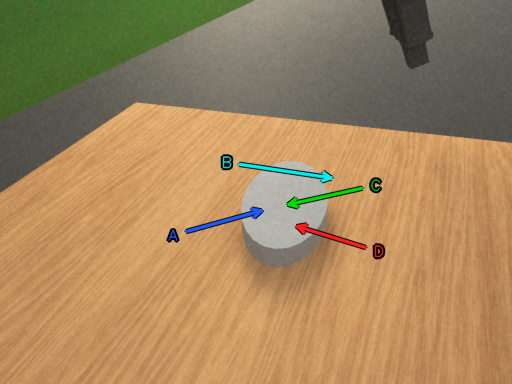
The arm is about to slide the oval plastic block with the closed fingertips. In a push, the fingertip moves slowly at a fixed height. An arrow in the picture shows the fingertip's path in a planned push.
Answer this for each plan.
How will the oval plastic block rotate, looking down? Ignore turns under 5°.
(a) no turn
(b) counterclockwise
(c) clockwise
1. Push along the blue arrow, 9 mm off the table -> a
